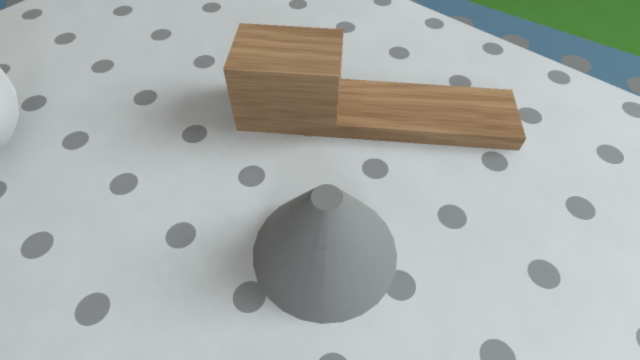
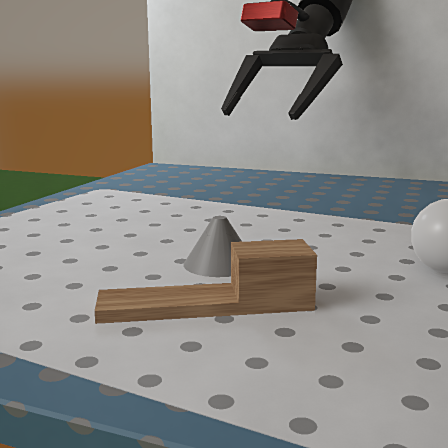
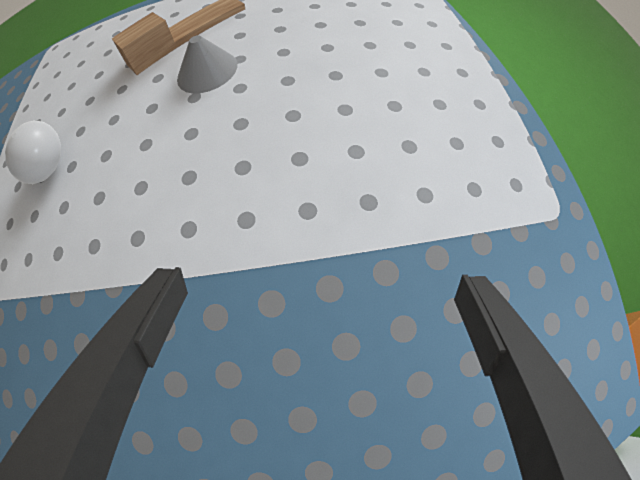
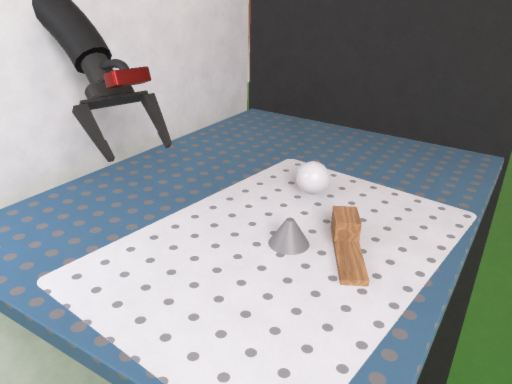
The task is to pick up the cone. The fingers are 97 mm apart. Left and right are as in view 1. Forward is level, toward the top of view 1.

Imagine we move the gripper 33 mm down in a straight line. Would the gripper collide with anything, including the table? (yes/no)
no
